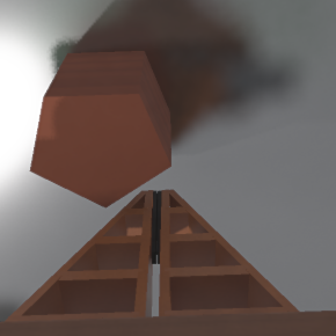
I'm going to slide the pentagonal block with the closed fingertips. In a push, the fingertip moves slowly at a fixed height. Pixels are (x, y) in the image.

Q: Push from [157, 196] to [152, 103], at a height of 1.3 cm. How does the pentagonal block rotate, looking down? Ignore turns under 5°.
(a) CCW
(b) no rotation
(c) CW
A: a

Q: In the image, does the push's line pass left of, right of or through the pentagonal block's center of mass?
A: Right of it

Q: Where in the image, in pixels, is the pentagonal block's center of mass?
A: [105, 121]
